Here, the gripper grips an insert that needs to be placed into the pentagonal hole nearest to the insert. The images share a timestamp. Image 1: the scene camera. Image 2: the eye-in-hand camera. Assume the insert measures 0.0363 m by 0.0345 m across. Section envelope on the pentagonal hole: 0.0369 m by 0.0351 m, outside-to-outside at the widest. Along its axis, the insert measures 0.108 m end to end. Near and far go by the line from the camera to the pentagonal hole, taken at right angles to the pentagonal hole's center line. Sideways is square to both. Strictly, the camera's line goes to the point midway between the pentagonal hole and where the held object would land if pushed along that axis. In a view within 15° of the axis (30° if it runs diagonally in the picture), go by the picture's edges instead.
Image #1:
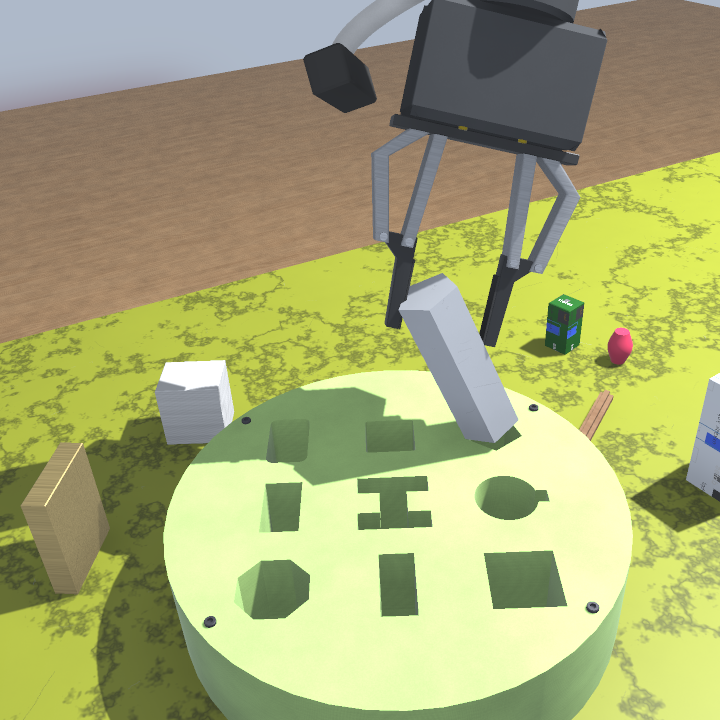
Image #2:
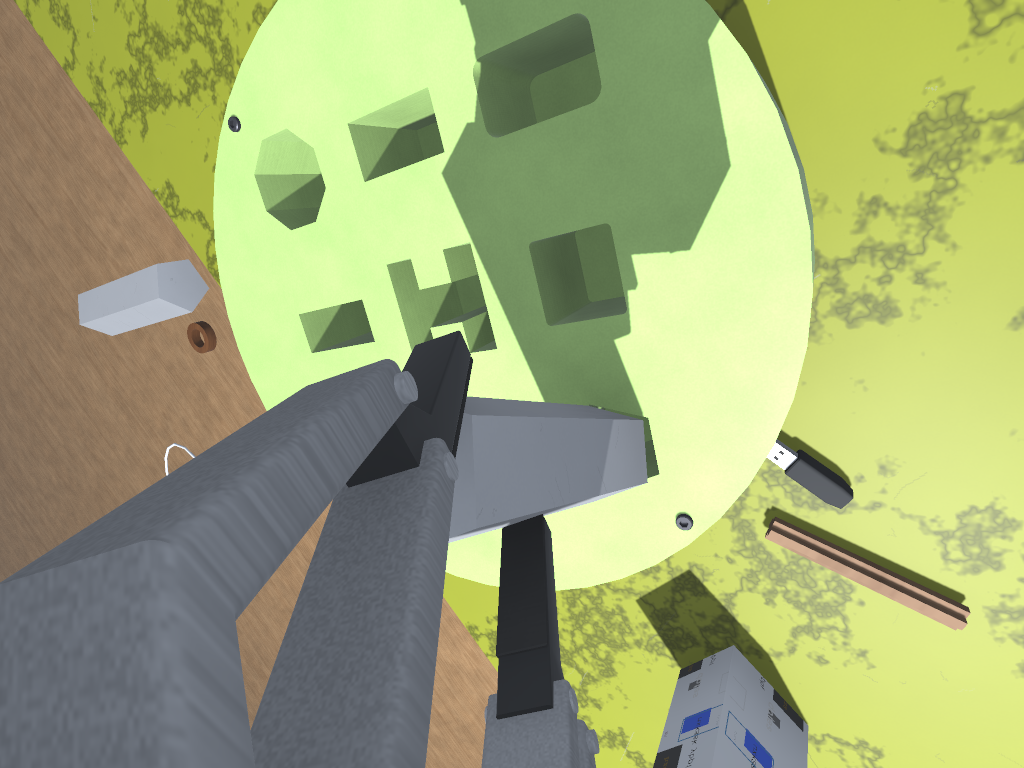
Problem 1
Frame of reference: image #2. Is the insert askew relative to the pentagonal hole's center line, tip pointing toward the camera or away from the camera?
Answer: Away
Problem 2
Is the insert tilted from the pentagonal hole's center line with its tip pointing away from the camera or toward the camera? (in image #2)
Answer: Away
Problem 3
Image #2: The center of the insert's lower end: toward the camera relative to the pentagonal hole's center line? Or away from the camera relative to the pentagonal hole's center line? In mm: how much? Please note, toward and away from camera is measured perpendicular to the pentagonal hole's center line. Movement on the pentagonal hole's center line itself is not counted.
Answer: Toward, 0.3 mm
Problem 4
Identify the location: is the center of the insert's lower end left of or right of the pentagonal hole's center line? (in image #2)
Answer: Left
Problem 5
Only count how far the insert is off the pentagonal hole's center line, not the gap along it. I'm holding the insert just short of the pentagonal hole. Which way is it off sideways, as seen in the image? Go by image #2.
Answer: Left.
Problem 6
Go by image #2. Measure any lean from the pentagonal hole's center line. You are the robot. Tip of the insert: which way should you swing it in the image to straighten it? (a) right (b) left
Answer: b
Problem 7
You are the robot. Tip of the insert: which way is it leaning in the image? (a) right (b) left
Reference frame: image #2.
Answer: a
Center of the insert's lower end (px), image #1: (490, 423)
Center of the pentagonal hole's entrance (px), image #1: (492, 431)
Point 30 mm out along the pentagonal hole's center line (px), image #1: (493, 394)
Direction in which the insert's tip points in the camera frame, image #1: [0.43, 0.74, 0.52]
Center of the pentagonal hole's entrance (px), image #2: (613, 448)
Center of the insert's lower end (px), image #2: (605, 452)
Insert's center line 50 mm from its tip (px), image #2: (542, 459)
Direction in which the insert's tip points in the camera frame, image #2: [0.52, 0.06, 0.85]
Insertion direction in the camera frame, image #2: [0.45, -0.31, 0.84]
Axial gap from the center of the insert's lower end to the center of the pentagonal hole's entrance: 7.1 mm
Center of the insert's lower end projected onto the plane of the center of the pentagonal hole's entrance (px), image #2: (611, 445)
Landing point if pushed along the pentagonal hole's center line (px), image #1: (490, 432)
